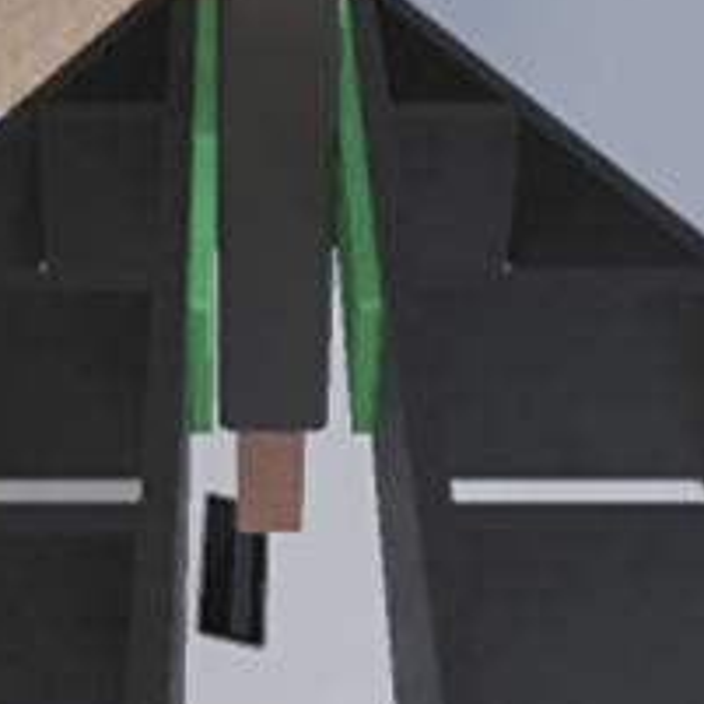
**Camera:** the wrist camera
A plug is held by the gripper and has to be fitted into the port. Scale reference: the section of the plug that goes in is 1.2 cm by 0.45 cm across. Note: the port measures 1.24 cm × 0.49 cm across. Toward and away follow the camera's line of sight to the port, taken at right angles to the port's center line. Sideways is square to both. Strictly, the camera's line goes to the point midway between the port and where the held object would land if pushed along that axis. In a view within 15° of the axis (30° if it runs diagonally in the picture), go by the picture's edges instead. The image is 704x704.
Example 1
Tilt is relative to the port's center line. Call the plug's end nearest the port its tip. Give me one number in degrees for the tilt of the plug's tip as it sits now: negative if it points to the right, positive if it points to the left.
-17°
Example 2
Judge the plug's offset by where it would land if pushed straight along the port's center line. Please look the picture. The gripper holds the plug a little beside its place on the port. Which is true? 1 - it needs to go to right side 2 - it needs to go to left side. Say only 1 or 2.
1
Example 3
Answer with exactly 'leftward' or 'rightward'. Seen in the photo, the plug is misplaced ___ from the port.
leftward
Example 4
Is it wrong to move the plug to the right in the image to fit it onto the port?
No
